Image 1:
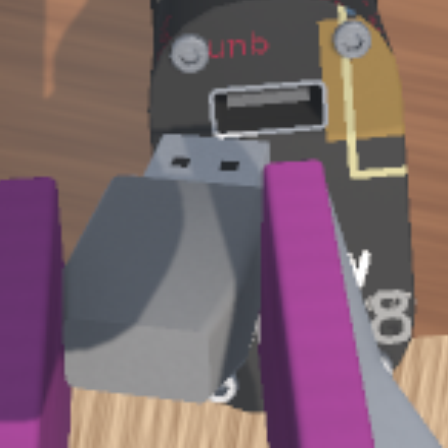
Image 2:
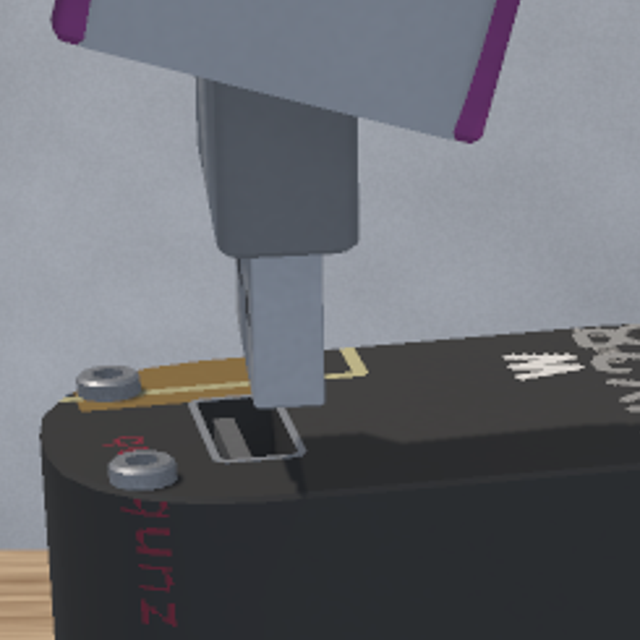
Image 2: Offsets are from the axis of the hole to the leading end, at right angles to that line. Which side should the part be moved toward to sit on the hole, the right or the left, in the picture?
left

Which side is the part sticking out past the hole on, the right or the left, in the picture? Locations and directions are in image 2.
right

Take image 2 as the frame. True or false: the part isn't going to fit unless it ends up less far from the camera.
False

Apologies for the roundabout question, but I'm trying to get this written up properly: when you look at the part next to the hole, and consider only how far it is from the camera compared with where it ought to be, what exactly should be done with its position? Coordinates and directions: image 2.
Move it farther from the camera

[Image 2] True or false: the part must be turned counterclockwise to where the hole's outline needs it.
True

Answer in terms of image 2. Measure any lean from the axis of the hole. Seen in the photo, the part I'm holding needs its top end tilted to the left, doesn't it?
Yes

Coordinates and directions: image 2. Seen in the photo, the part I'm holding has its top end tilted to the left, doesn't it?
No

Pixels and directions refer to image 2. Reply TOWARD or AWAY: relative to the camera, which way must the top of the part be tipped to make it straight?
AWAY
